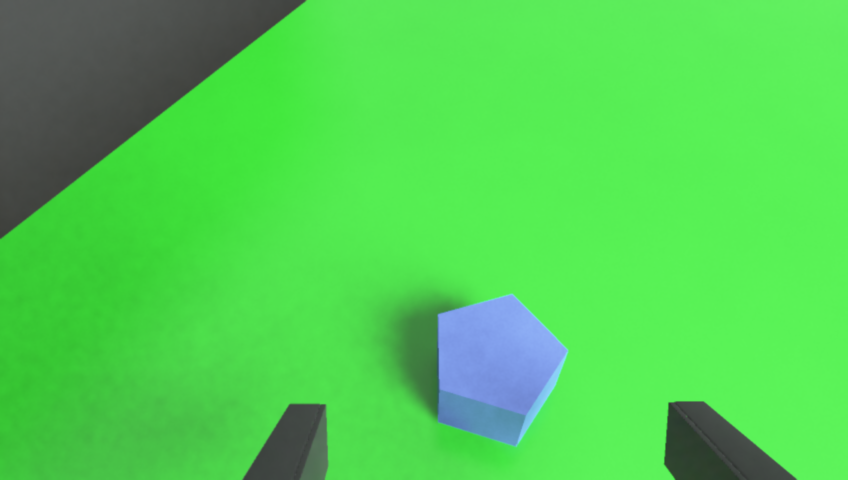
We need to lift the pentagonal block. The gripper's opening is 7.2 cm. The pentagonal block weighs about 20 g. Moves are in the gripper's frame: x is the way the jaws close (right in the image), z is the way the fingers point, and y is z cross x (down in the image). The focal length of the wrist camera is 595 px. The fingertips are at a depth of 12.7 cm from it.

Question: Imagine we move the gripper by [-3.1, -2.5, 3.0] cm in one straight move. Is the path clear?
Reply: Yes.

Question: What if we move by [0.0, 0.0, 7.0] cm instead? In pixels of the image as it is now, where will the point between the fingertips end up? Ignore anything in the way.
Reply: [469, 327]

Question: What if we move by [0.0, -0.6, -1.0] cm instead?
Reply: [503, 429]

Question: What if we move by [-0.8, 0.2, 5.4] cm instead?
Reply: [447, 351]

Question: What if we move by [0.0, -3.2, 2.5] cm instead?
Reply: [486, 261]

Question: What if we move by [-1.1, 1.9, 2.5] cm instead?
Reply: [441, 454]

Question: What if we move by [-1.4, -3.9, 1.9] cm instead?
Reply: [429, 239]

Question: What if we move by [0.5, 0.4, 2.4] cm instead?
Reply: [503, 400]
